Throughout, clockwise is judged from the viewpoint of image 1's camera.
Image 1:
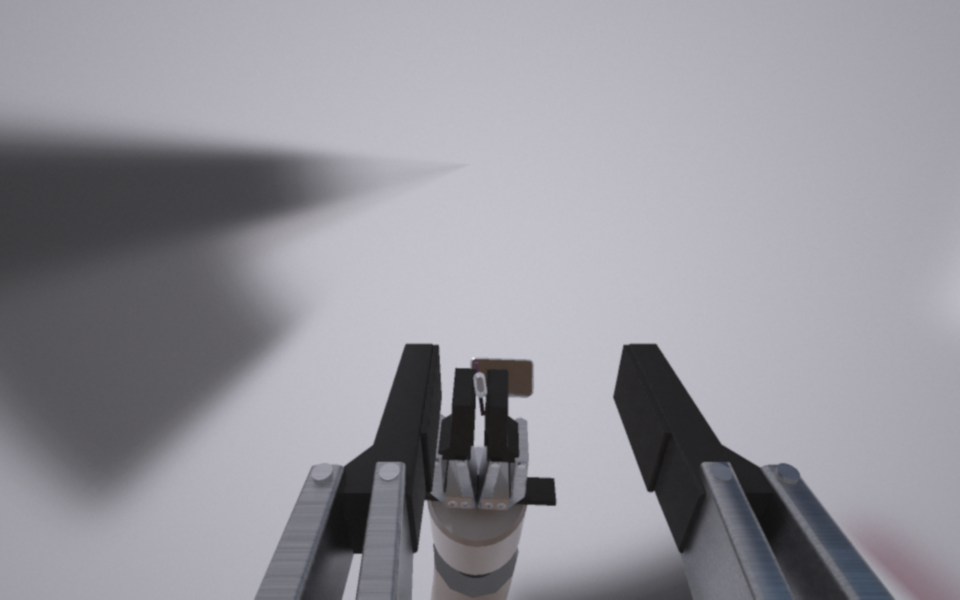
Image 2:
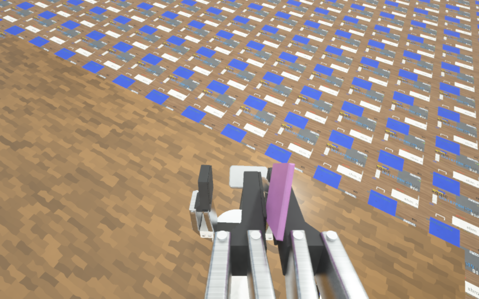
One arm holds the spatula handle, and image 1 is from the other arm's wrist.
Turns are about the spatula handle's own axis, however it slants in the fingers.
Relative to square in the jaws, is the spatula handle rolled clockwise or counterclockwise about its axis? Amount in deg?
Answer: Counterclockwise, 10.1°
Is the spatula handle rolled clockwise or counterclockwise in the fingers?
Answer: Counterclockwise
